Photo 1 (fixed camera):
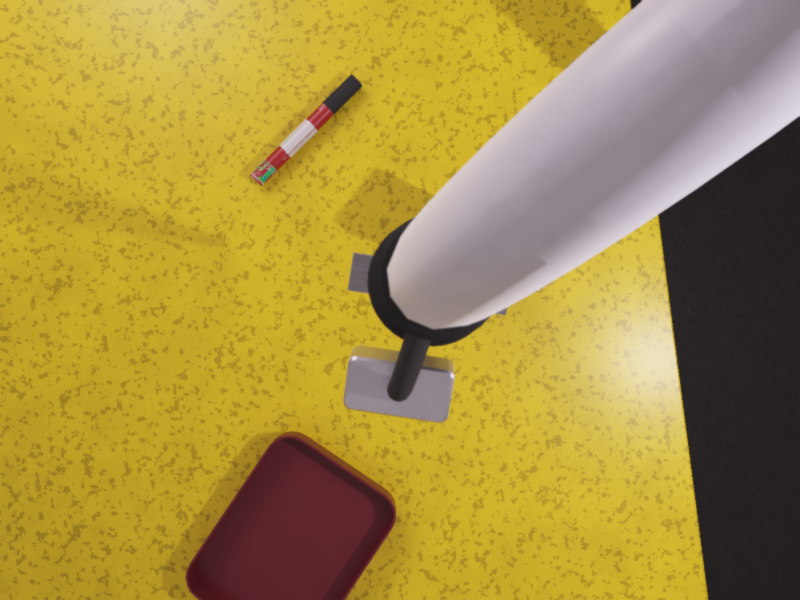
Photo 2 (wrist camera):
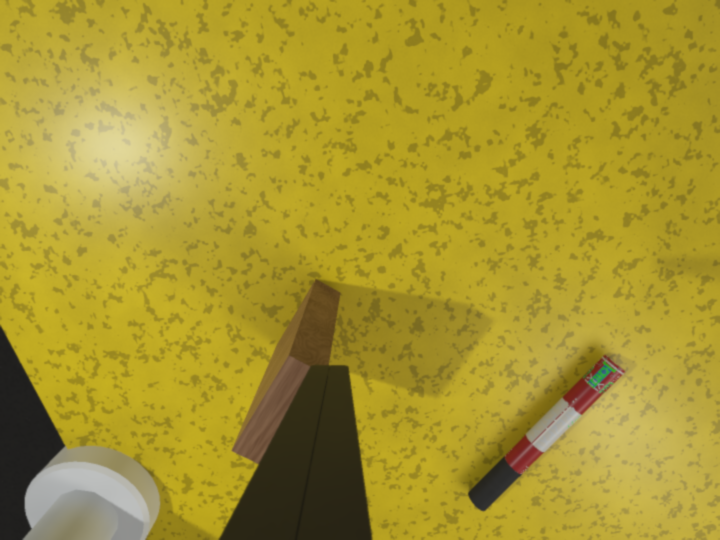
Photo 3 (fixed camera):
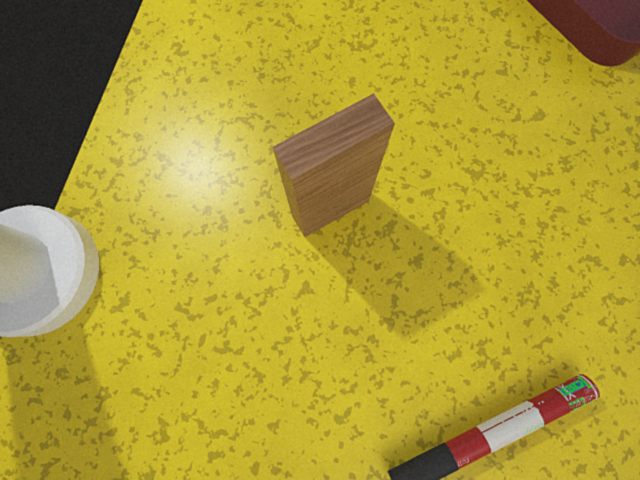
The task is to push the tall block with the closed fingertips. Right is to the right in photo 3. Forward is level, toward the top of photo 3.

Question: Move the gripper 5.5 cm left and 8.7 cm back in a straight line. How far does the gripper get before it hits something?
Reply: All the way
